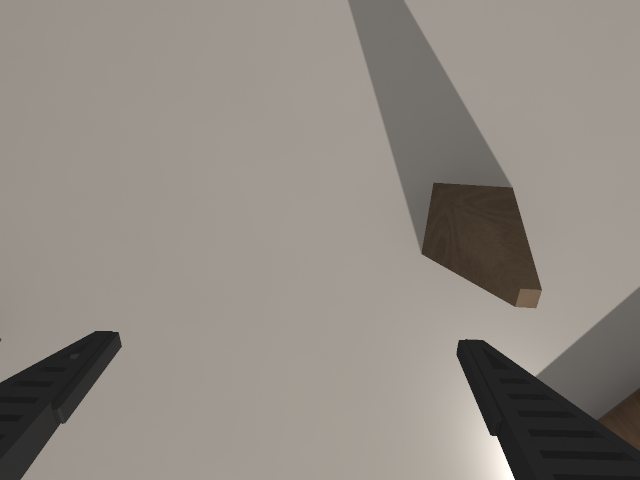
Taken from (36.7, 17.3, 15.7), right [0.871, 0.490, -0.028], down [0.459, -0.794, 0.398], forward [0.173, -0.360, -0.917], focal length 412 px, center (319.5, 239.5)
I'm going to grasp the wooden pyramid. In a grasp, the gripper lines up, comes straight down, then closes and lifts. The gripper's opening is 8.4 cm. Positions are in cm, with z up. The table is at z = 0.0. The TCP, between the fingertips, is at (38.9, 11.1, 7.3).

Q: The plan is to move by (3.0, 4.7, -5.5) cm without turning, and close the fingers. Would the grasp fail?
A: Yes

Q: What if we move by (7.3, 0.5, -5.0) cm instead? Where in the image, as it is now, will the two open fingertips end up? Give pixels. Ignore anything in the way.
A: (363, 329) and (582, 334)

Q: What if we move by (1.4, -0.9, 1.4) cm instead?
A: (136, 428) and (498, 438)

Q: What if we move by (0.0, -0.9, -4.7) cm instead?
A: (173, 276) and (405, 281)

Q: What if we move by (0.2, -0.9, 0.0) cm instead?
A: (117, 367) and (441, 375)
